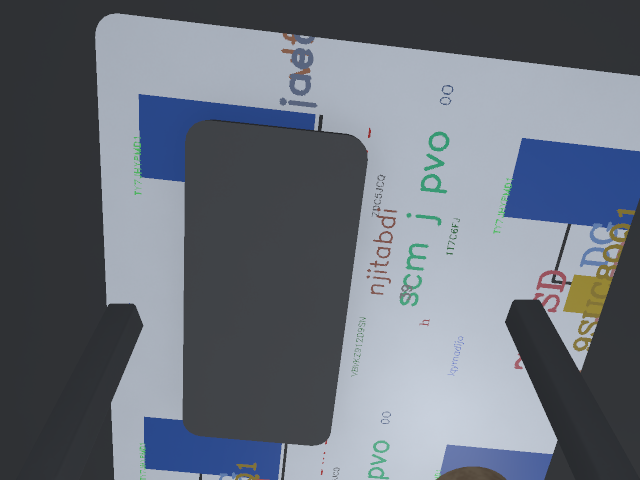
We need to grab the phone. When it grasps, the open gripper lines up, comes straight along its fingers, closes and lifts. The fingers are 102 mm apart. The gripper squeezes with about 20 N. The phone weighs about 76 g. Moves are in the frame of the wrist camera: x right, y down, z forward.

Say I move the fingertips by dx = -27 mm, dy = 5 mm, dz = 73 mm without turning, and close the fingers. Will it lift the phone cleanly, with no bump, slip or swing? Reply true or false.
true

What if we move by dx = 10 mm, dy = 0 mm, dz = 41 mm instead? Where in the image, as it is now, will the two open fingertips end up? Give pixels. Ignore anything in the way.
(212, 295) and (487, 292)

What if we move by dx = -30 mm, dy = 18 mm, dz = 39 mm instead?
(102, 344) and (379, 341)

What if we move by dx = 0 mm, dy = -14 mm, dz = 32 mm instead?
(178, 258) and (468, 254)
